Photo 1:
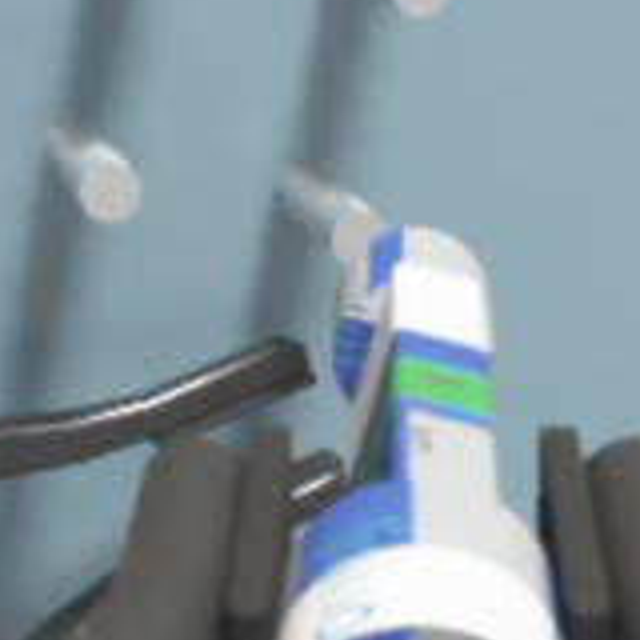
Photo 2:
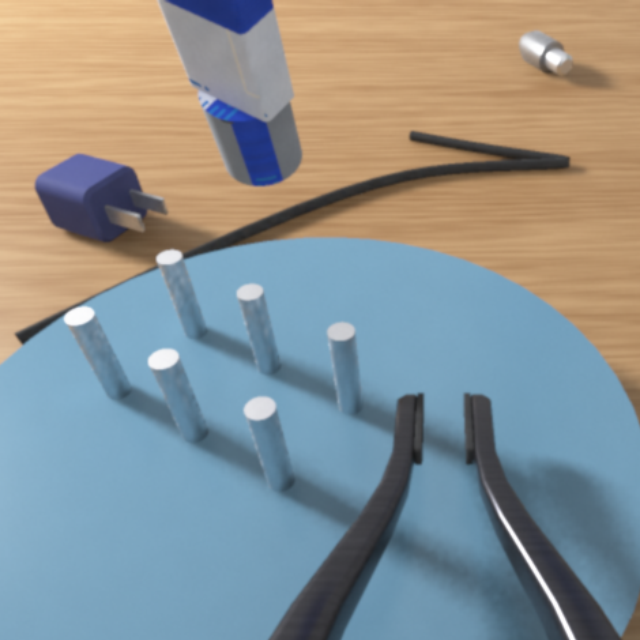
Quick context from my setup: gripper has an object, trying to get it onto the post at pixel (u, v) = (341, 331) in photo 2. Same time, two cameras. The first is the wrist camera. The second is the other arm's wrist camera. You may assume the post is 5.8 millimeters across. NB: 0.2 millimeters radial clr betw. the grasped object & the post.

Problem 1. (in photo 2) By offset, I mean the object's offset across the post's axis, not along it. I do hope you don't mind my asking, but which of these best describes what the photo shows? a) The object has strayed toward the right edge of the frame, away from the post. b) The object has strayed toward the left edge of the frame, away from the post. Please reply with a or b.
b
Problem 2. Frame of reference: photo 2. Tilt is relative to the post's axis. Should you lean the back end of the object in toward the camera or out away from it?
away
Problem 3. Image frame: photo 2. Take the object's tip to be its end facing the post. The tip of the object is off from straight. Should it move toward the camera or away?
toward
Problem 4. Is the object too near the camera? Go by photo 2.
Yes
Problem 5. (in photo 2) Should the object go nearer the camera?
No
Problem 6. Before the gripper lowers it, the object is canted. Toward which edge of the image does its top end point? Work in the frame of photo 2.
Left
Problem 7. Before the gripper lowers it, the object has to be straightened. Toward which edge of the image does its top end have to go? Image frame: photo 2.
Right
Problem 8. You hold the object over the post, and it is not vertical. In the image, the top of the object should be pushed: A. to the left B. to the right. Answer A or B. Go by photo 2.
B
